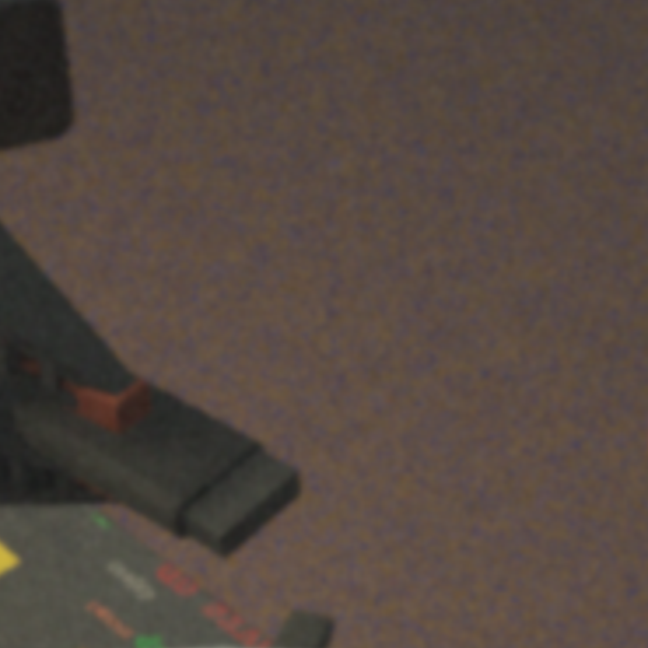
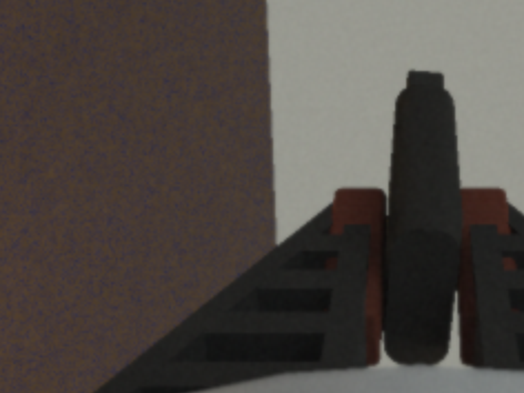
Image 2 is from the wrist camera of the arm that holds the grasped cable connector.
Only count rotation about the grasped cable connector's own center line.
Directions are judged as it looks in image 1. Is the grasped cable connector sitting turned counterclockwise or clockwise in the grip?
Counterclockwise
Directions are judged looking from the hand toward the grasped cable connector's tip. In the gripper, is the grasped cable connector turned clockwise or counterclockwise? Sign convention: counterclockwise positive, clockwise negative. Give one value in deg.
-5
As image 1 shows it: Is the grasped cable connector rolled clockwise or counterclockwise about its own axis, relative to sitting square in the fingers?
Counterclockwise
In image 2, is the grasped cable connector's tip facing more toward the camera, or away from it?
Away
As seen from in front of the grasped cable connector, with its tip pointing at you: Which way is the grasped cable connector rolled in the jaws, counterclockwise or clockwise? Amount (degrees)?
Counterclockwise, 5 degrees
